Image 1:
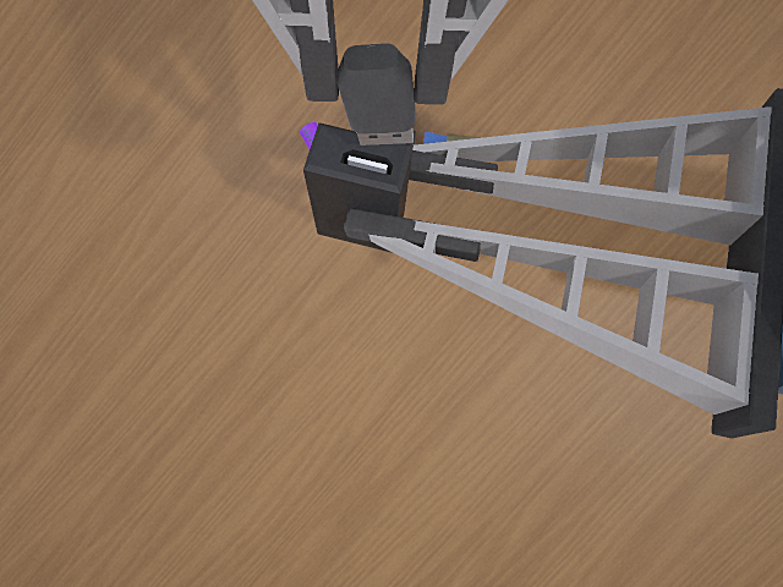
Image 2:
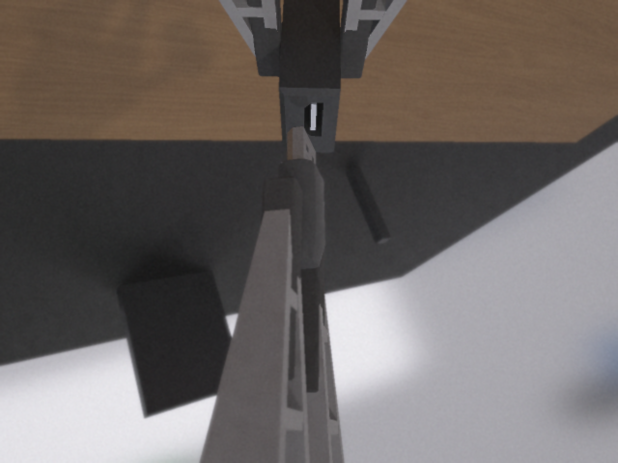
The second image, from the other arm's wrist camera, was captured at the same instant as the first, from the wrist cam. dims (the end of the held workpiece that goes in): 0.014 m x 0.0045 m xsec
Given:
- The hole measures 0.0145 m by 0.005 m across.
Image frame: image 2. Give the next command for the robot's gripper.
Tilt the held workpiece's tail end 7.5 degrees towards the camera, pivoting on its tip. Turn it 13.7 degrees clockwise, as seen from its tail end. Shift the held workpiece 3 mm right and 4 mm away from the camera. Then guide it straight in.
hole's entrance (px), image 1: (367, 161)
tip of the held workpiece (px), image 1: (386, 137)
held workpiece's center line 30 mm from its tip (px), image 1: (372, 63)
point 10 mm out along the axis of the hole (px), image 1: (367, 142)
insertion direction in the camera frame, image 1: [-0.03, 0.28, 0.96]
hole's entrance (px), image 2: (313, 120)
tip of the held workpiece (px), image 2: (301, 139)
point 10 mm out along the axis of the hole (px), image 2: (312, 151)
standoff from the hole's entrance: 10 mm
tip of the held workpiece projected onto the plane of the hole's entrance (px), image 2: (302, 109)
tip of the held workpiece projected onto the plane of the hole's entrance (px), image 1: (385, 155)
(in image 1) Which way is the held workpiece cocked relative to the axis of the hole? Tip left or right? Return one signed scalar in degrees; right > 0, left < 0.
7.7
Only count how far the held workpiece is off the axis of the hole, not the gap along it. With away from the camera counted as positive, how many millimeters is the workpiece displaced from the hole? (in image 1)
2 mm
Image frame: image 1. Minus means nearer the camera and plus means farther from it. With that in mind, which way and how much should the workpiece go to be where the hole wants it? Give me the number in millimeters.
-2 mm
